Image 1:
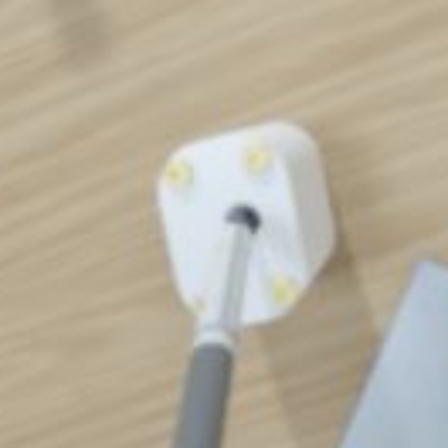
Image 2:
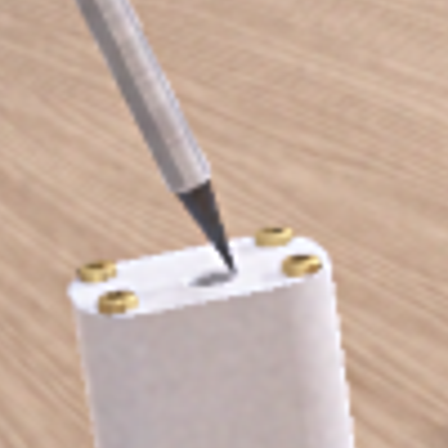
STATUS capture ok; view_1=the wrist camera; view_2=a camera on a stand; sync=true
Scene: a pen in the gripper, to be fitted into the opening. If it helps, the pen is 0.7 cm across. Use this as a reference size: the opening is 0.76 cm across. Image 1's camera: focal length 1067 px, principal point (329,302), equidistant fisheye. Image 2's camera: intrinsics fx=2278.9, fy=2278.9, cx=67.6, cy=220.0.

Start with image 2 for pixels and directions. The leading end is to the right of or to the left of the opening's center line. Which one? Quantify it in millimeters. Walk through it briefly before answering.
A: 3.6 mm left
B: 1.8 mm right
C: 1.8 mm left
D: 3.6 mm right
Leading end at (234,271), opening at (210,276)
Gap along the axis ≈ 0.3 mm
Pushed straight in, it lands at (234,273)
Its miss has a component of 23.7 px to the right
Scale that way ≈ 6.5 px/mm
Offset = 23.7 / 6.5 = 3.6 mm
Final answer: D
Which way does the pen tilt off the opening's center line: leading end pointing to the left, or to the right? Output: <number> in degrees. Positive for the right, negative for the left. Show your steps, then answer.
Leading end at (234,271)
30 mm back along its center line: (152,105)
If it were straight, that would be at (206,83)
The difference has a component of 56.6 px to the left
At about 6.67 px/mm, that's 56.6 / 6.67 = 8.5 mm
Its tail end leans asin(8.5 / 30) = 16° that way, so its leading end points to the right
Final answer: +16
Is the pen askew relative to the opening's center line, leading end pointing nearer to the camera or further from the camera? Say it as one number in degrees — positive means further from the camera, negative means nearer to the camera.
+7
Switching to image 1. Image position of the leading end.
(241,205)
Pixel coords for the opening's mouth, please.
(242,222)
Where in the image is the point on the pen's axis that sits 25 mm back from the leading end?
(231,258)
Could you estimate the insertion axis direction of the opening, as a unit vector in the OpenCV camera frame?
[0.12, -0.21, 0.97]
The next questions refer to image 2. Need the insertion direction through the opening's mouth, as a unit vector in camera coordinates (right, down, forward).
[0.16, 0.95, 0.27]
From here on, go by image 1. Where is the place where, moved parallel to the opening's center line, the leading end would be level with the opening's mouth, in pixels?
(241,205)
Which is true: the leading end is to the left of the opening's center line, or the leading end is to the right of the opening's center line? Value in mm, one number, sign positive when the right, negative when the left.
-0.2
